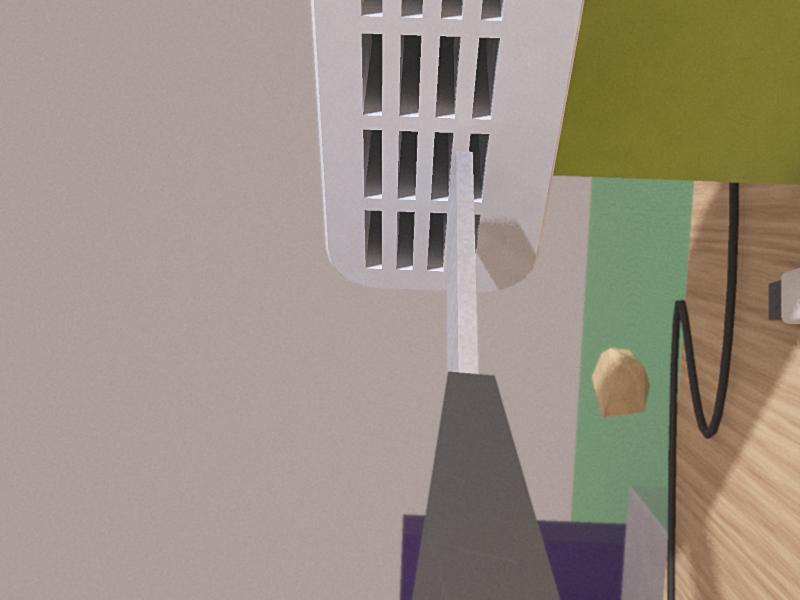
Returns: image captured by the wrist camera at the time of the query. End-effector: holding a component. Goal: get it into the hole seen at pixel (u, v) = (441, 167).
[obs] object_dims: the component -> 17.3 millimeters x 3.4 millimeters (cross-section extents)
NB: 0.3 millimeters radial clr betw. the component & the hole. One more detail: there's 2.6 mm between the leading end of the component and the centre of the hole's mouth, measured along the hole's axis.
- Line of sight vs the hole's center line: 36 degrees
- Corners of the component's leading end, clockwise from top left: (456, 150), (472, 151), (461, 206), (446, 205)
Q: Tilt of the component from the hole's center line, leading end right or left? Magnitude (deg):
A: 0 degrees
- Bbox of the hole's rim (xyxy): [430, 132, 453, 201]
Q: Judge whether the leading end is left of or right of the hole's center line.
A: Right
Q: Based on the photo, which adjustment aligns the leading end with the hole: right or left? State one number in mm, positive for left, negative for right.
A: 3.7
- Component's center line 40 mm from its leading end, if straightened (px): (462, 314)
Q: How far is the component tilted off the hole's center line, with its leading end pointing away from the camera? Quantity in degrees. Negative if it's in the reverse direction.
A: -11
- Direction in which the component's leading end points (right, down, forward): [0.03, -0.82, 0.57]
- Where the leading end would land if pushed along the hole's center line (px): (459, 172)
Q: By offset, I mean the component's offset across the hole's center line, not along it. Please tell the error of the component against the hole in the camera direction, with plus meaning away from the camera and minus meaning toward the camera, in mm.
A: +1.3 mm
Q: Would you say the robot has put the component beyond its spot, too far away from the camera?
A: Yes
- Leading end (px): (459, 179)
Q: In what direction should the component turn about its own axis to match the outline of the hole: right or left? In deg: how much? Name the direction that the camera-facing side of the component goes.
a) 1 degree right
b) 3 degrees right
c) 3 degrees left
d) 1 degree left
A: c
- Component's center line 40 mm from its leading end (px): (461, 339)
